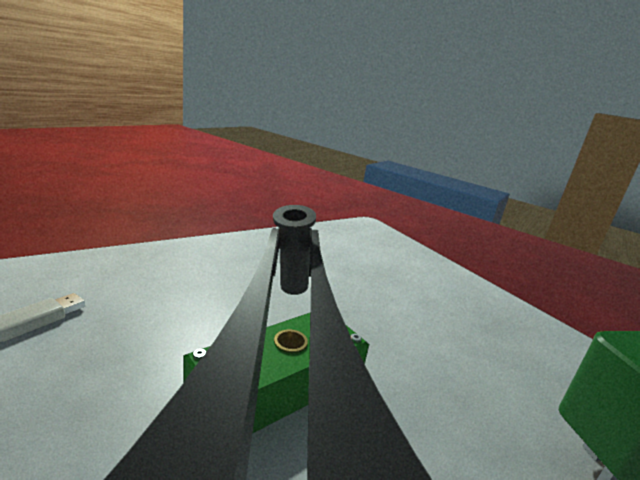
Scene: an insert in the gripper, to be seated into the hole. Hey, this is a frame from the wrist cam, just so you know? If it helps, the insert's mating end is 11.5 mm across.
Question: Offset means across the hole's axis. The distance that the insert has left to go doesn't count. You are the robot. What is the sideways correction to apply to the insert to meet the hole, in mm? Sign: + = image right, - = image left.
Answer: +1.7 mm
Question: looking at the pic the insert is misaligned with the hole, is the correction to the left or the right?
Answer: to the right
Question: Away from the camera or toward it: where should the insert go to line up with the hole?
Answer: Away from it
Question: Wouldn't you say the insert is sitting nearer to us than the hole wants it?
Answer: Yes
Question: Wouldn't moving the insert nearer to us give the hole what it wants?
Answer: No
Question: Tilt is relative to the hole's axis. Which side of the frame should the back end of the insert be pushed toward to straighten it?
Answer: Right
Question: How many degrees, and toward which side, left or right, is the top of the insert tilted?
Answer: 5.6 degrees, left
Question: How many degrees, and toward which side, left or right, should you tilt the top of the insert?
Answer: 5.6 degrees, right
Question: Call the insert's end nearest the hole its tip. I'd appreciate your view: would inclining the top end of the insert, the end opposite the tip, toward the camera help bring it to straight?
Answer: No
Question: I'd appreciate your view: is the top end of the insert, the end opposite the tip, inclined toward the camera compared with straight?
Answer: Yes
